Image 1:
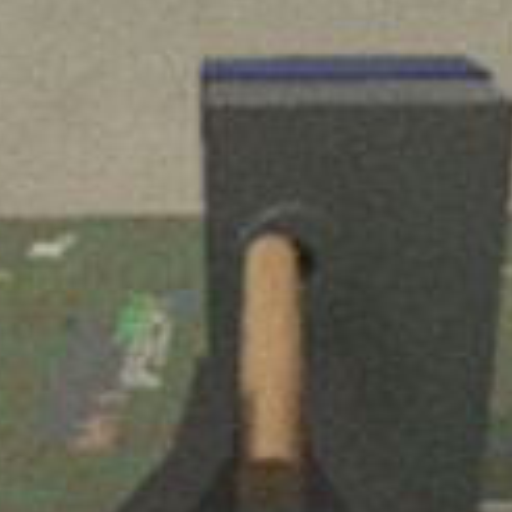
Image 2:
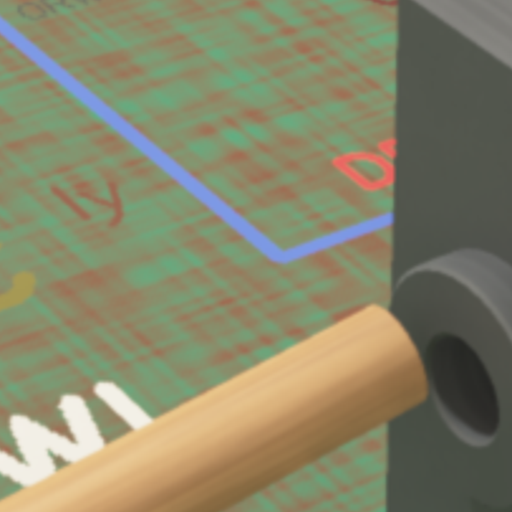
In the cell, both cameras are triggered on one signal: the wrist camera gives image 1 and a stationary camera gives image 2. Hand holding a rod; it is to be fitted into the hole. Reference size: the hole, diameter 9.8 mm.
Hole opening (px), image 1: (292, 265)
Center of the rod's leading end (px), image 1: (271, 258)
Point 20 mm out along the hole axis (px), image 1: (300, 303)
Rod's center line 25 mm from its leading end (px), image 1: (271, 331)
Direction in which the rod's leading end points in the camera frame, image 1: [0.00, -0.54, 0.84]
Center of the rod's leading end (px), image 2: (396, 354)
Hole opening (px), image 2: (461, 389)
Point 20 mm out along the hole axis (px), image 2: (272, 470)
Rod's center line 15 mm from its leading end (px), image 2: (250, 432)
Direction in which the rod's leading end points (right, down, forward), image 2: [0.77, -0.47, 0.44]
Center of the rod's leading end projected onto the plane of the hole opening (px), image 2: (432, 339)
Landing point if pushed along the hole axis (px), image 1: (270, 252)
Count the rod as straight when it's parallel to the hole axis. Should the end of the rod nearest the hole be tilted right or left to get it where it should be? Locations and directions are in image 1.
left
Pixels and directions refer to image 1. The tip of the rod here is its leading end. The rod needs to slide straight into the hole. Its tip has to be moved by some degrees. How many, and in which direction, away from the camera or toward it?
9.2 degrees, away from the camera.
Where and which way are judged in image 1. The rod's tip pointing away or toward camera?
toward
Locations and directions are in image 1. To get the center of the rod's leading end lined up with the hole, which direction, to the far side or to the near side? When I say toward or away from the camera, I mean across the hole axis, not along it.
Far side
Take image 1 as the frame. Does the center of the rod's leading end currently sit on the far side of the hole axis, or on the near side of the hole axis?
Near side
